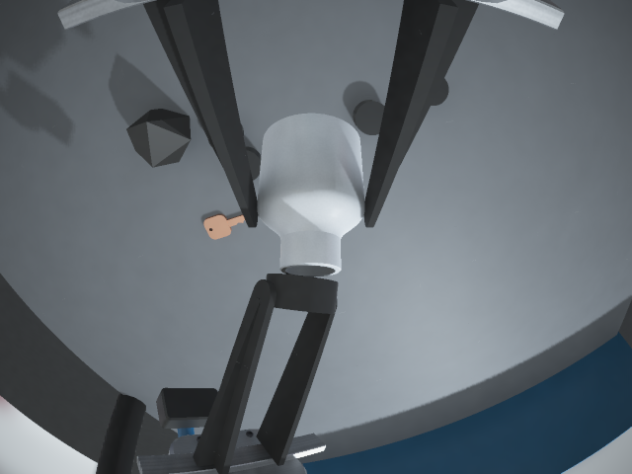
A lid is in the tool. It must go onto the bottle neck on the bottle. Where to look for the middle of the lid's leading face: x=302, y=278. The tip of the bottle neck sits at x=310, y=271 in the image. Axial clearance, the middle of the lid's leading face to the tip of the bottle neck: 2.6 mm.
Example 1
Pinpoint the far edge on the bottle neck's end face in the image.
x=310, y=276
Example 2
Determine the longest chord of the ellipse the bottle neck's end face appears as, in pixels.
59 px
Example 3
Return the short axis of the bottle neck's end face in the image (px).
12 px
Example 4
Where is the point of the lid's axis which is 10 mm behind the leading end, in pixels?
x=299, y=300
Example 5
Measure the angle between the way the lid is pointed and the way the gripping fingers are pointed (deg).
19°
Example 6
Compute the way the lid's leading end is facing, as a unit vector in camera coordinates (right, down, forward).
[0.11, -0.98, 0.17]
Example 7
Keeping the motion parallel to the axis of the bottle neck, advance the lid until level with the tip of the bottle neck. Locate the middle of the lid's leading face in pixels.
x=302, y=272
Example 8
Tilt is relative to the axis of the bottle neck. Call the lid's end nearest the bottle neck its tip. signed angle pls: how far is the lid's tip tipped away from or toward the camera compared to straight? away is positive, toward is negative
-7°
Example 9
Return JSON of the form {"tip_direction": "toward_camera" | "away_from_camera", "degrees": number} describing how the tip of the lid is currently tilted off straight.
{"tip_direction": "toward_camera", "degrees": 7}
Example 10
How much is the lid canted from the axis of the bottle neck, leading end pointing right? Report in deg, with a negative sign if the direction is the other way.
6
